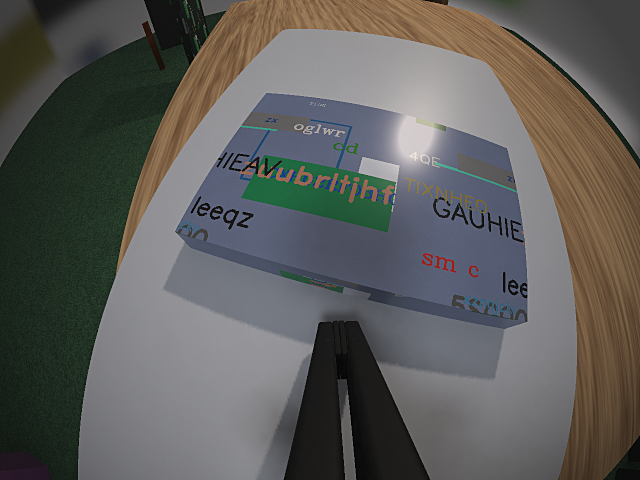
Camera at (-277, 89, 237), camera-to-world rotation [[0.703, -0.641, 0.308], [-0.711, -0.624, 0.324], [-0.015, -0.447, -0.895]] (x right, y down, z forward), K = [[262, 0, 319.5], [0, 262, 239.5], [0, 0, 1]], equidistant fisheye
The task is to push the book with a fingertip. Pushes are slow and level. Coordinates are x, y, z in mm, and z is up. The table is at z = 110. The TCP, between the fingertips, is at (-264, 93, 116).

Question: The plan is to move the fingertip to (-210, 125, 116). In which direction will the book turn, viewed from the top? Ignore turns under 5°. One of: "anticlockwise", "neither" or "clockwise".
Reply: neither
